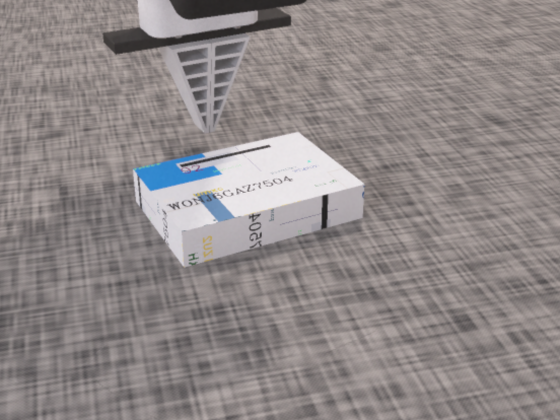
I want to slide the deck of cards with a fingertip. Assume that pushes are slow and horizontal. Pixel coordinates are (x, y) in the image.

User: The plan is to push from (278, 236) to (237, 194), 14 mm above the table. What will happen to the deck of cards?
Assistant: It slides, and turns clockwise by about 10° (seen from above).
